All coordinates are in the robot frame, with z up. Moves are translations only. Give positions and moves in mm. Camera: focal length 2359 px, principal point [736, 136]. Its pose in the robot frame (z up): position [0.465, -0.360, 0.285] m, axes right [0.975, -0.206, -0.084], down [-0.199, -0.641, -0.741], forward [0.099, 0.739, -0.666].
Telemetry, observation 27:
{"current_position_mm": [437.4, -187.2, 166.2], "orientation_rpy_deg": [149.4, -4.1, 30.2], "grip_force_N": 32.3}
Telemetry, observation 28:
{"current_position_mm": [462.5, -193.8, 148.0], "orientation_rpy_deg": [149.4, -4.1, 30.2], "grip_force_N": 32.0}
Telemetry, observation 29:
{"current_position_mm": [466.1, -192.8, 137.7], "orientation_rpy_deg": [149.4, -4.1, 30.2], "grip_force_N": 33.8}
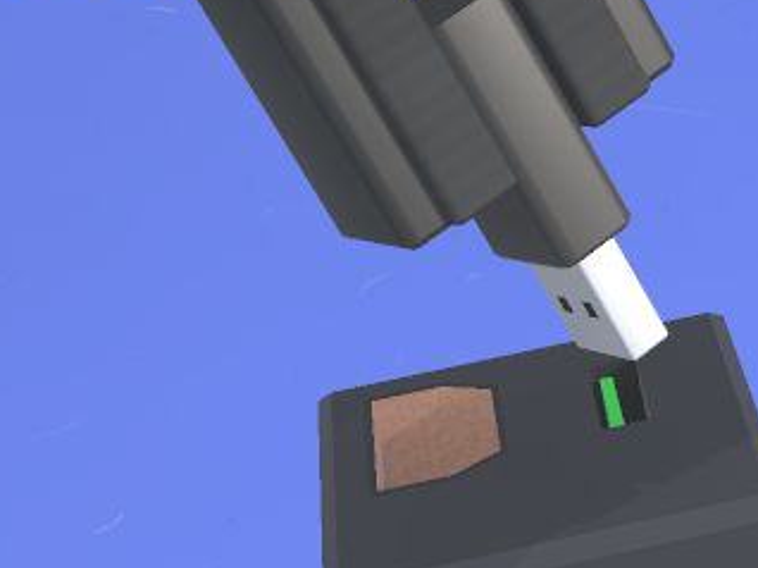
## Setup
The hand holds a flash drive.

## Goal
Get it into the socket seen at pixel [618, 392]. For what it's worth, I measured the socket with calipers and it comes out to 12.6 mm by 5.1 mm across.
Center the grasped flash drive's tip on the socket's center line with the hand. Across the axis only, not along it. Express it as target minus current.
[-1.0, 9.4, -2.8]
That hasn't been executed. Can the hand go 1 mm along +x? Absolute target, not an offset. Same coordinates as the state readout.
[467.1, -192.8, 137.7]
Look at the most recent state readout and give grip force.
33.8 N
